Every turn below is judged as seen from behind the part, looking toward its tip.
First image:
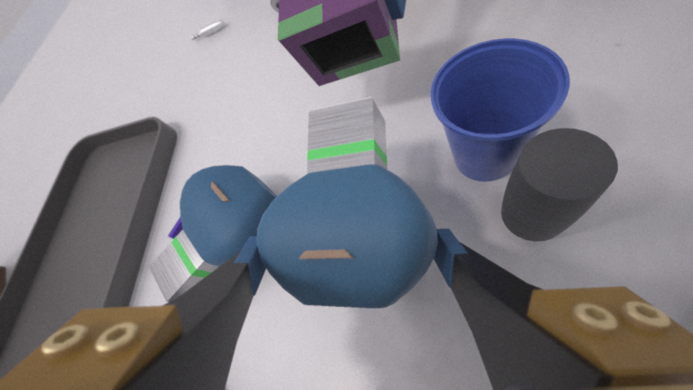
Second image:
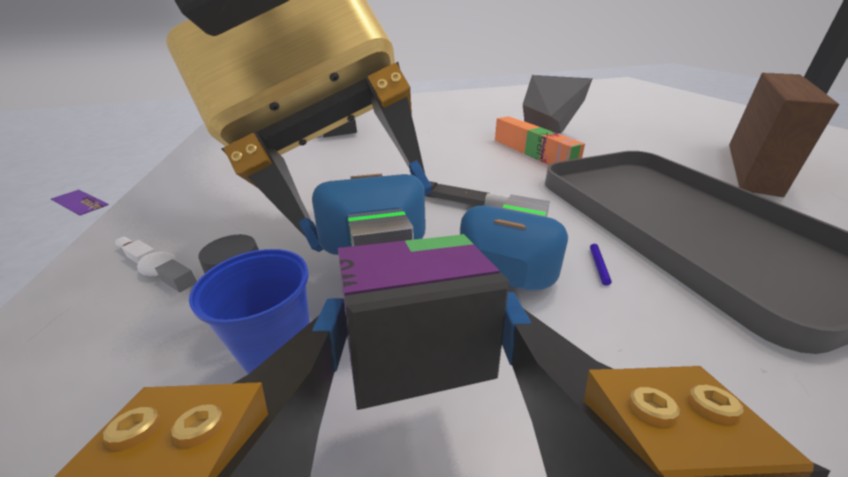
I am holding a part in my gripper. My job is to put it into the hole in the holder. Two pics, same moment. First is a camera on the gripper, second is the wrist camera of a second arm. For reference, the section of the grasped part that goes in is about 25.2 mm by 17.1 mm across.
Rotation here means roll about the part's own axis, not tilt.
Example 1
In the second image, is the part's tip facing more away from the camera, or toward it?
toward
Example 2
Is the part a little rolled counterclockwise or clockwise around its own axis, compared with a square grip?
counterclockwise
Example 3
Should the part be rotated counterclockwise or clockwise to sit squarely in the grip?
clockwise
